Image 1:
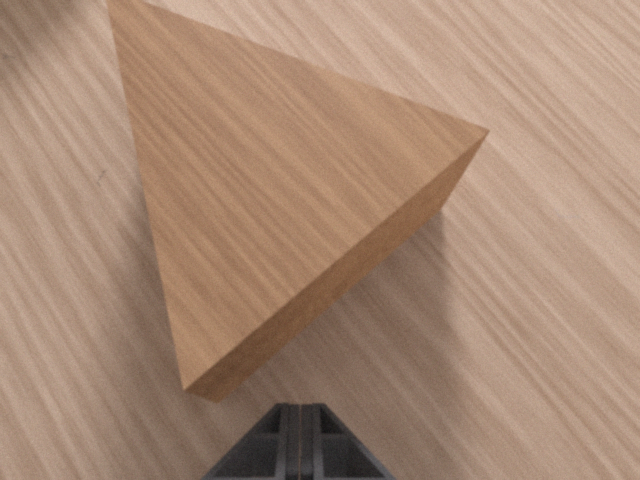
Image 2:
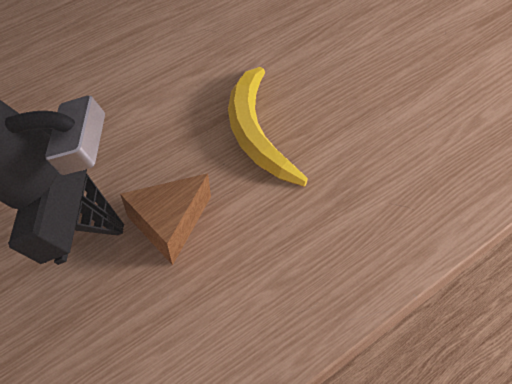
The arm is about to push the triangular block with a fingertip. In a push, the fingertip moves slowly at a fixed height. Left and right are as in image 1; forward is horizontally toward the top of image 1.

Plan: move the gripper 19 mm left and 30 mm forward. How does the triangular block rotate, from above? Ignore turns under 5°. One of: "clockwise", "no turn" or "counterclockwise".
clockwise

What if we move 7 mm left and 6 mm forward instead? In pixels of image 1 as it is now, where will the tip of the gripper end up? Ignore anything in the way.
(269, 391)
